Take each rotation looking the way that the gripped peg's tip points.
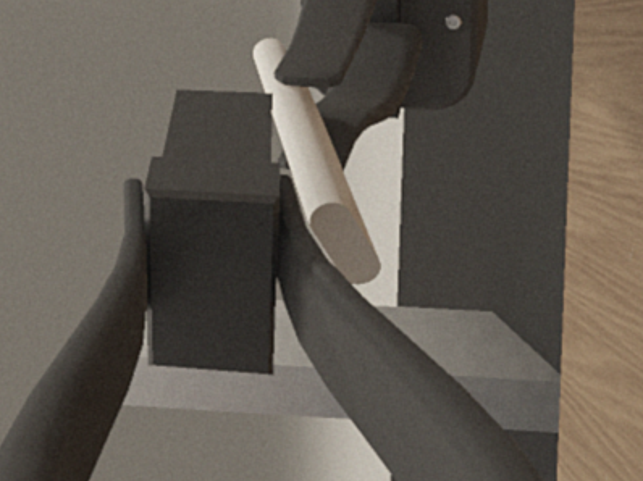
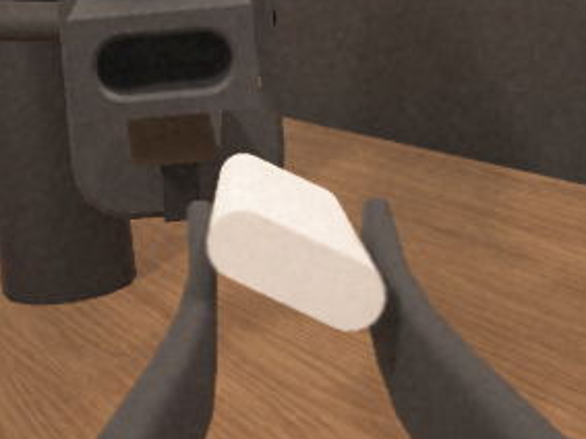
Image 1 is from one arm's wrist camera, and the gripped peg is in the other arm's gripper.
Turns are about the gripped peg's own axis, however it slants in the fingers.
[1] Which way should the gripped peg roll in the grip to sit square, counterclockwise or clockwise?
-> counterclockwise
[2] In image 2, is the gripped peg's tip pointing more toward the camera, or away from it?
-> away
